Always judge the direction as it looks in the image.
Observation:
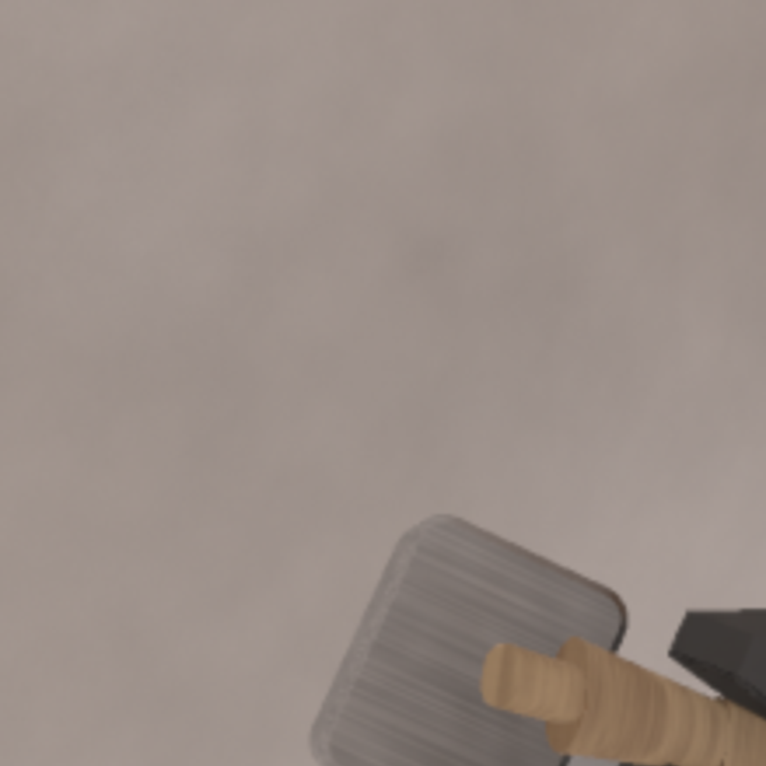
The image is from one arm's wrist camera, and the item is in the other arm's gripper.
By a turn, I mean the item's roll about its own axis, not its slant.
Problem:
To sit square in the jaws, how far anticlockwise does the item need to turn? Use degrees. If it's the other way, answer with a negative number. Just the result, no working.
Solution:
-14
